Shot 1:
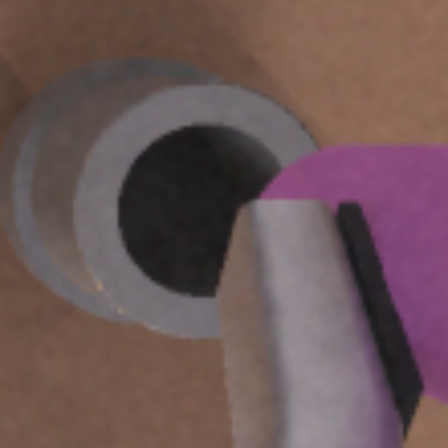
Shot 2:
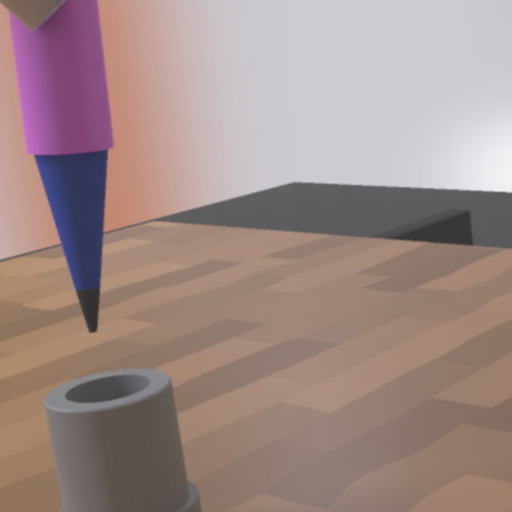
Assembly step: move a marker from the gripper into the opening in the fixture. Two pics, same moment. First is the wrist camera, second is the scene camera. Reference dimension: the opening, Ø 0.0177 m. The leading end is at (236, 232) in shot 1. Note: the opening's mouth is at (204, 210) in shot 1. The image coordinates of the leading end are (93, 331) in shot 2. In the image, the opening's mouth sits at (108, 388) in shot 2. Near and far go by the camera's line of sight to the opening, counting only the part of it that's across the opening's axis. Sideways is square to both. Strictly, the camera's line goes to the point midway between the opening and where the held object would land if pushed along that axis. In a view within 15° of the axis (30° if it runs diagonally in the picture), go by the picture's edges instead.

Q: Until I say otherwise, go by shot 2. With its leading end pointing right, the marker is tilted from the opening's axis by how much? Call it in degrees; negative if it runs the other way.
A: -3
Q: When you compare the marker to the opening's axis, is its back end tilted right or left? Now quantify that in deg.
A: right, 3°
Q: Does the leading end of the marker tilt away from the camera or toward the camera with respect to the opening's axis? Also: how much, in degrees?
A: toward, 1°
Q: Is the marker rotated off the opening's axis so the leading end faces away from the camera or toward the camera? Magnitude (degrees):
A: toward, 1°
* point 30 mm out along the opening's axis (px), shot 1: (287, 237)
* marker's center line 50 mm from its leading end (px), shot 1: (397, 260)
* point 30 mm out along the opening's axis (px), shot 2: (84, 253)
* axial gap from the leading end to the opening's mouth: 12.9 mm
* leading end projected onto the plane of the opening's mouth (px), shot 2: (103, 389)
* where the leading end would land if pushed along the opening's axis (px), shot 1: (204, 220)
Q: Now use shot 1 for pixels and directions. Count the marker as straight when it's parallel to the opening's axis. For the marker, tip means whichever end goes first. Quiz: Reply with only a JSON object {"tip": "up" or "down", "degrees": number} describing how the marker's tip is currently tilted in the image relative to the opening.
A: {"tip": "down", "degrees": 3}
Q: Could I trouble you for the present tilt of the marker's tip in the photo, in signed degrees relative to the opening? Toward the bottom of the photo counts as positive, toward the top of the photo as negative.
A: +3°
